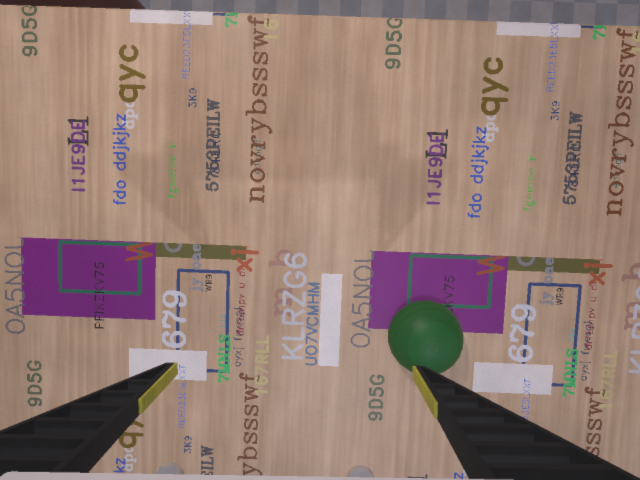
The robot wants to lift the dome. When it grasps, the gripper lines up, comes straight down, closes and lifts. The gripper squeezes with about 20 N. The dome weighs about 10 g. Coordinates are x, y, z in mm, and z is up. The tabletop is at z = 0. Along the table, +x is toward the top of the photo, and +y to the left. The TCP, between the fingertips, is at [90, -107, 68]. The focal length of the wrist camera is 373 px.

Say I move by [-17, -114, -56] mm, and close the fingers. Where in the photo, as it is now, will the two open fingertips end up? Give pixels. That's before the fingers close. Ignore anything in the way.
[440, 356] and [608, 358]

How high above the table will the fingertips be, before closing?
12 mm

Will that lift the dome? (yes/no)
no

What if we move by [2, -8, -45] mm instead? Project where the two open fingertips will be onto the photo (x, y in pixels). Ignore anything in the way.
[229, 327] and [406, 329]

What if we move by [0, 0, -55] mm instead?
[219, 324] and [386, 326]

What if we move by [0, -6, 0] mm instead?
[195, 368] and [429, 371]

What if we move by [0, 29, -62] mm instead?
[169, 320] and [329, 322]

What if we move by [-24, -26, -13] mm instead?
[255, 412] and [468, 415]

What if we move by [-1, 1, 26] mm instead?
[140, 407] and [428, 411]

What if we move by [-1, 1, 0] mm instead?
[174, 370] and [408, 373]

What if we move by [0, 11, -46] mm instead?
[191, 329] and [367, 331]
